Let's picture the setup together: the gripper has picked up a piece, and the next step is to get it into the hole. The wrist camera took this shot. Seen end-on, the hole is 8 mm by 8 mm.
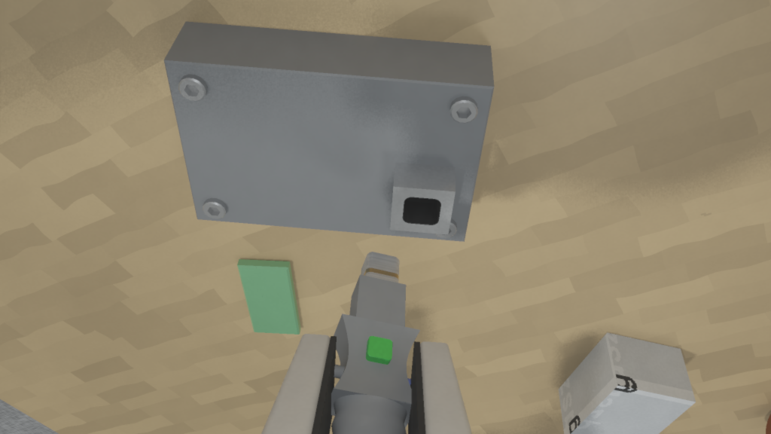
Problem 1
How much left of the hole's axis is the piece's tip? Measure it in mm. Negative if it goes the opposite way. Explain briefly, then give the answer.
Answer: Tip at (380, 264), hole at (421, 211)
Gap along the axis ≈ 14.2 mm
Pushed straight in, it lands at (384, 217)
Its miss has a component of 36.3 px left
Scale that way ≈ 4.42 px/mm
Offset = 36.3 / 4.42 = 8.2 mm
So: 8.2
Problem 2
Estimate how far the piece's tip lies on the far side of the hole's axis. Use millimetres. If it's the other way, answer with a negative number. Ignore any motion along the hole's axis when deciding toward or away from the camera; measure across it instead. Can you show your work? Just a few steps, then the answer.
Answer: Tip at (380, 264), hole at (421, 211)
Gap along the axis ≈ 14.2 mm
Pushed straight in, it lands at (384, 217)
Its miss has a component of 9.0 px away from the camera
Scale that way ≈ 3.16 px/mm
Offset = 9.0 / 3.16 = 2.8 mm
So: 2.8
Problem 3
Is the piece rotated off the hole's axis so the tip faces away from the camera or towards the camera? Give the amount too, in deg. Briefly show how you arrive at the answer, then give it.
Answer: Tip at (380, 264)
30 mm back along its center line: (371, 387)
If it were straight, that would be at (367, 388)
The difference has a component of 1.2 px towards the camera
At about 2.94 px/mm, that's 1.2 / 2.94 = 0.4 mm
Its back end leans asin(0.4 / 30) = 1° that way, so its tip points away from the camera
So: Away, 1°
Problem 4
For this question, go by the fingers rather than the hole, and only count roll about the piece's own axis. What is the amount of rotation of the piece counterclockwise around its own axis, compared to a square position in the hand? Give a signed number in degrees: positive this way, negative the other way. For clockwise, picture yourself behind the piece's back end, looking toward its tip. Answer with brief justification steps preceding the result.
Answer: Across its tip, its midline runs from (364, 260) to (396, 268)
Square in the fingers, that would run from (363, 263) to (396, 265)
So it's rolled about 13° clockwise
So: -13
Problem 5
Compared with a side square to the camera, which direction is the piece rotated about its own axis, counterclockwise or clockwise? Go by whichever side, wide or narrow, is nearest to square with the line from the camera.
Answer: Clockwise
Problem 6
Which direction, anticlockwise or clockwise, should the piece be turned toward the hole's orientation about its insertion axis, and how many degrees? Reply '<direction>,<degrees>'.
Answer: anticlockwise,13
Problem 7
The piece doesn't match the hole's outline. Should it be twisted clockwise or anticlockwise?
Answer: anticlockwise
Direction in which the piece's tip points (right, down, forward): [0.04, -0.69, 0.72]
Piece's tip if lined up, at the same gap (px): (419, 258)
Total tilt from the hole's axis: 2°
